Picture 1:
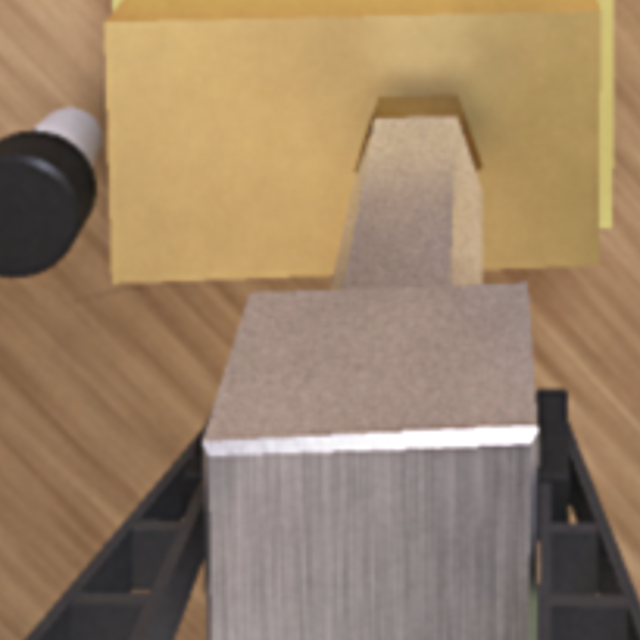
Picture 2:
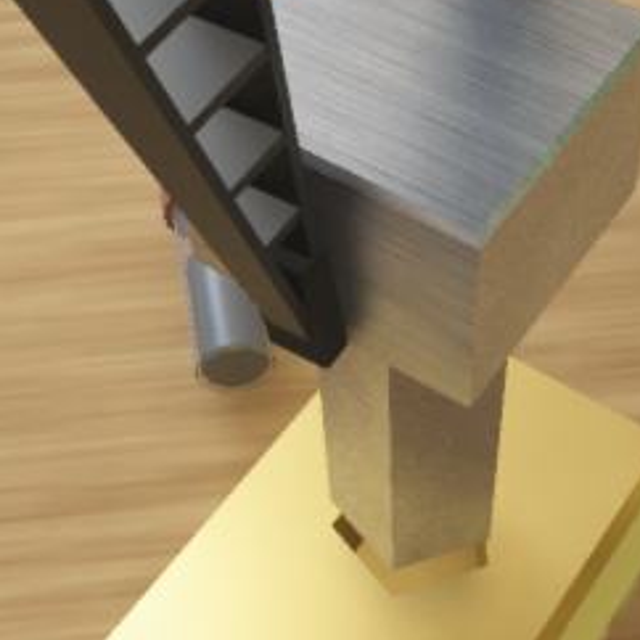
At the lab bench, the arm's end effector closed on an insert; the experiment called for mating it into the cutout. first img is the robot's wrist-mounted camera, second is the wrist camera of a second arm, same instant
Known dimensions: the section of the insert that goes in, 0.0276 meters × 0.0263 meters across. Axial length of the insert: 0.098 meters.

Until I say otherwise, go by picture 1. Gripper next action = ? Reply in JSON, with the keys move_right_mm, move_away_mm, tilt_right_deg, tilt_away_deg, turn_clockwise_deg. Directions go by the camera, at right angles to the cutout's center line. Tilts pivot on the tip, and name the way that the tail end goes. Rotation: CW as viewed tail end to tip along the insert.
{"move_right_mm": 0.0, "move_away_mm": 0.0, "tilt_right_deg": 0, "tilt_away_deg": 1, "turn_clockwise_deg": 0}
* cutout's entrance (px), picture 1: [418, 149]
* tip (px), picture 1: [416, 171]
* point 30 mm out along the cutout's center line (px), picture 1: [410, 231]
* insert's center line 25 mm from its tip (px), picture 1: [409, 242]
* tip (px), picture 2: [416, 496]
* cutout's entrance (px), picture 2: [415, 522]
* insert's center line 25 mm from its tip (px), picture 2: [416, 414]
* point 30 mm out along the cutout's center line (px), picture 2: [418, 429]
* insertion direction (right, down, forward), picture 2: [-0.01, 0.60, 0.80]
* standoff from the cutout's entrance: 9.1 mm
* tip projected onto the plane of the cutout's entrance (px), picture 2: [415, 522]
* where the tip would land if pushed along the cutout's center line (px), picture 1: [418, 148]
